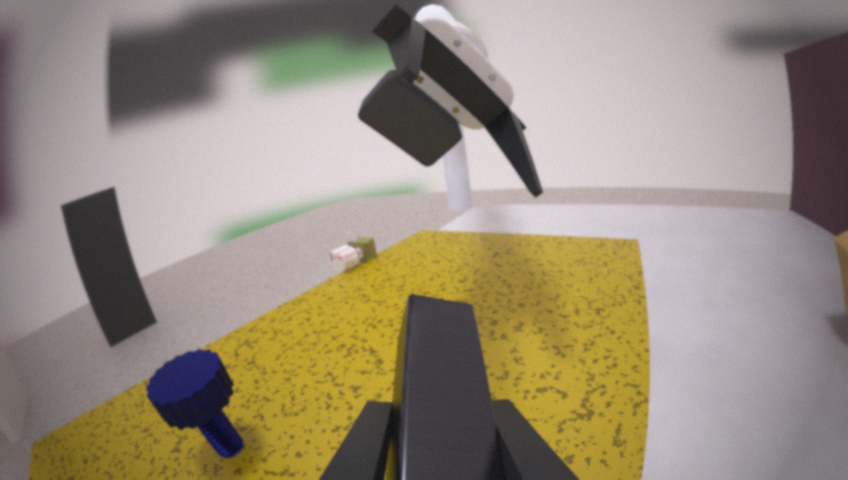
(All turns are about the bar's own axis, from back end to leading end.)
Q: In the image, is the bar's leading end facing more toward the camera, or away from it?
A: away
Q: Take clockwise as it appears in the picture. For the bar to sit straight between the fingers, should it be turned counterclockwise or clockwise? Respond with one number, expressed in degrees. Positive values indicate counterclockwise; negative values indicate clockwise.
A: 13
